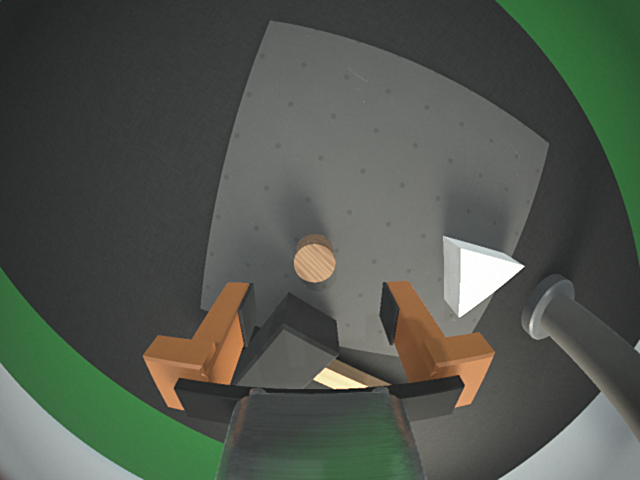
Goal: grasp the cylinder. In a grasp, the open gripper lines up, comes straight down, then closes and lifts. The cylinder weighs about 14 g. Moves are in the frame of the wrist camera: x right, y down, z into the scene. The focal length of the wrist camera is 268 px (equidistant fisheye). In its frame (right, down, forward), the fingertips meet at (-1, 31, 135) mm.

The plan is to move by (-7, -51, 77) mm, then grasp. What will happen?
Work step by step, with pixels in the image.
Open fingertips: (269, 215) and (350, 214)
Their height above the table: 13 mm
Way in: clear.
Between the pads: nothing. They close 9 mm to the side of it.
Answer: The fingers miss it, and close on air.
